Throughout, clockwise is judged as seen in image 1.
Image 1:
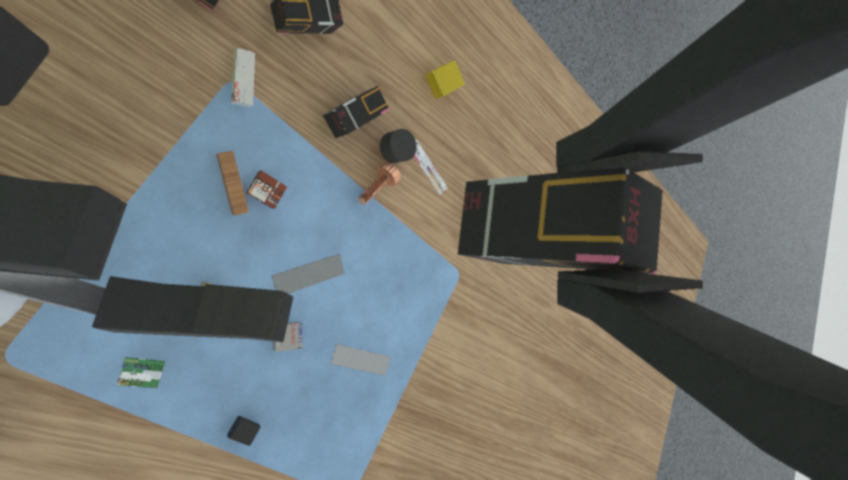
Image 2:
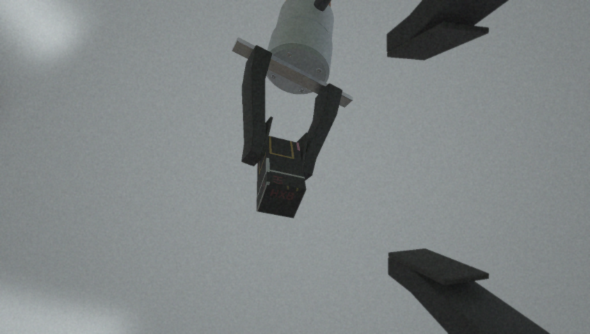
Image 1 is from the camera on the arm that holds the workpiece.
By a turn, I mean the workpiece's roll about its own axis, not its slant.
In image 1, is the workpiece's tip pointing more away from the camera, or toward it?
Away

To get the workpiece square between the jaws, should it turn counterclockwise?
Yes

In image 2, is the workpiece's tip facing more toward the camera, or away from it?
Toward

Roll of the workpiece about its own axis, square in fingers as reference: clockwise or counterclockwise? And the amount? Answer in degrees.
Clockwise, 11°
